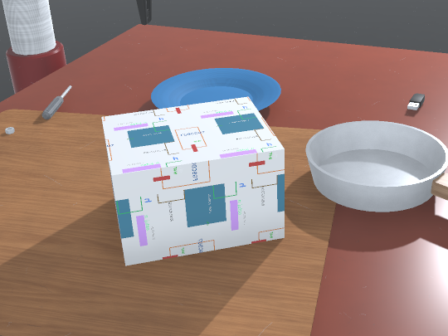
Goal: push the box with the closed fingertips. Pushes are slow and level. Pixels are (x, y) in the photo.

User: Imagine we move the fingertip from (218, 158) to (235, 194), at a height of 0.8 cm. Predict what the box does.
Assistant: It slides, and turns clockwise by about 25° (seen from above).
